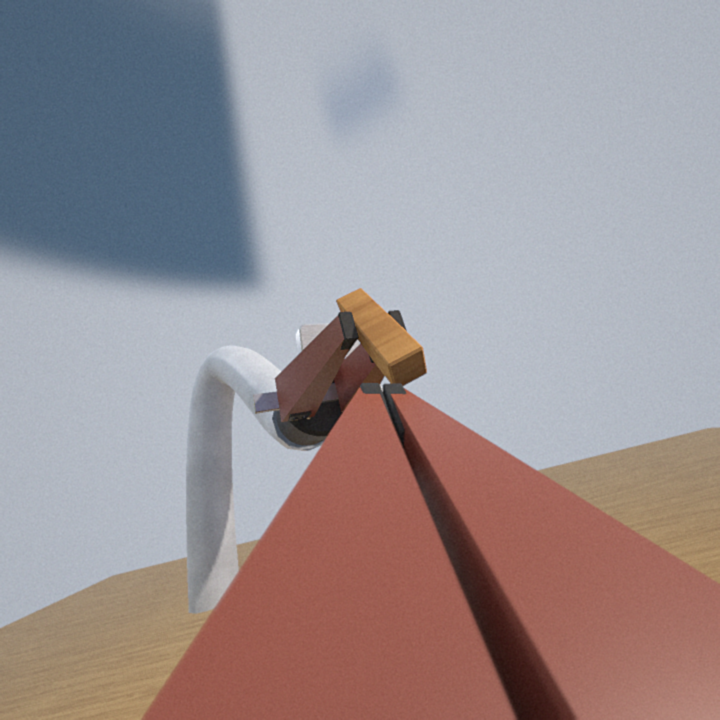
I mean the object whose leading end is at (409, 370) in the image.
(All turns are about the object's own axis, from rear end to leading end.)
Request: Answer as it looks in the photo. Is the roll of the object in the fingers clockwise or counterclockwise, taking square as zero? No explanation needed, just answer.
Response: counterclockwise
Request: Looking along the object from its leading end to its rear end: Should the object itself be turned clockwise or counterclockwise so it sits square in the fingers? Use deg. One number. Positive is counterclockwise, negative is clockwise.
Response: -27
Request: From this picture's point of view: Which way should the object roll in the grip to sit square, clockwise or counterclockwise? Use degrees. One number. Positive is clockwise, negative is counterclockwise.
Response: 27
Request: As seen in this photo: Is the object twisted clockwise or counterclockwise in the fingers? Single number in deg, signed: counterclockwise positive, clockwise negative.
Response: 27
